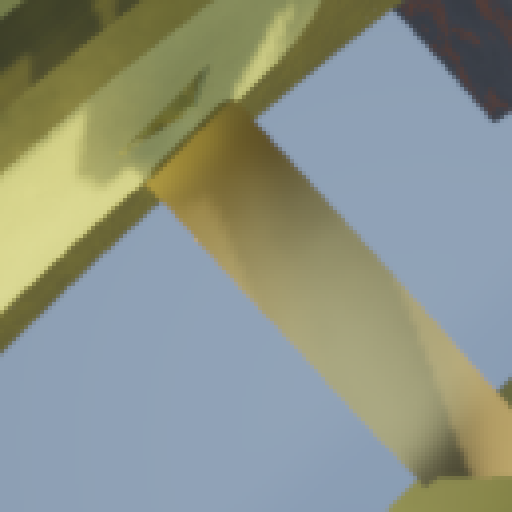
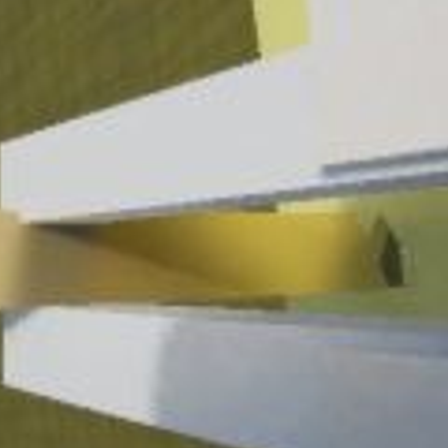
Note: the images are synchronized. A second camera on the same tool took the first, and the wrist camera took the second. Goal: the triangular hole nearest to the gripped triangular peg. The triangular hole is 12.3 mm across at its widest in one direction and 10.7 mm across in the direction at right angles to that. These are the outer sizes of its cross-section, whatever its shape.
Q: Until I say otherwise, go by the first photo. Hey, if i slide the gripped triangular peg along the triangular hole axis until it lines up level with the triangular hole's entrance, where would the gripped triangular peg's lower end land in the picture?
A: (173, 114)
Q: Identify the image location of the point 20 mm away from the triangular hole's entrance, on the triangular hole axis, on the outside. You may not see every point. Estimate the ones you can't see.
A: (311, 262)
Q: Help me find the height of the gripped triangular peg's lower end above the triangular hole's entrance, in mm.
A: 3
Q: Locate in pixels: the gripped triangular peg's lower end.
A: (192, 135)
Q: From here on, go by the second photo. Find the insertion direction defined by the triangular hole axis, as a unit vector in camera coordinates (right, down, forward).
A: [0.92, 0.00, 0.39]
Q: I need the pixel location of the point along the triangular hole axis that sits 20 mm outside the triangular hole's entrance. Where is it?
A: (273, 264)
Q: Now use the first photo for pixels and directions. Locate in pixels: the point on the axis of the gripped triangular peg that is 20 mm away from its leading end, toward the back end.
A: (328, 285)
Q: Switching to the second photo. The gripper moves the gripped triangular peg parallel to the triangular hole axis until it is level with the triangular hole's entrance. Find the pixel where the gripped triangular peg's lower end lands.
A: (375, 262)
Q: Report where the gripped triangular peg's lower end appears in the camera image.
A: (361, 263)
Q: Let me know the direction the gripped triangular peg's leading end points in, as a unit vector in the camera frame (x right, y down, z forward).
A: [0.92, 0.00, 0.39]
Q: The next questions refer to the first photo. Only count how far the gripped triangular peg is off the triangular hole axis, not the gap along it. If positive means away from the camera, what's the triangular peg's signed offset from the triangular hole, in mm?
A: +1 mm
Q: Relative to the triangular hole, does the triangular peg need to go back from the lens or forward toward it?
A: Forward toward the lens, 1 mm.
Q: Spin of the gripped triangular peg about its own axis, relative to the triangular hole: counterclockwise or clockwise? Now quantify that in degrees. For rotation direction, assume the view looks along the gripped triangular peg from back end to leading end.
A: 6° clockwise
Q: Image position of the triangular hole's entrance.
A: (173, 110)
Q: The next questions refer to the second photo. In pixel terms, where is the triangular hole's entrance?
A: (383, 261)
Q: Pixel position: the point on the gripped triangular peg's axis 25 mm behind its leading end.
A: (215, 268)
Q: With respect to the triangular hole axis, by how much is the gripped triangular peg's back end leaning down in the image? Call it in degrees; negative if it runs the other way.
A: 0
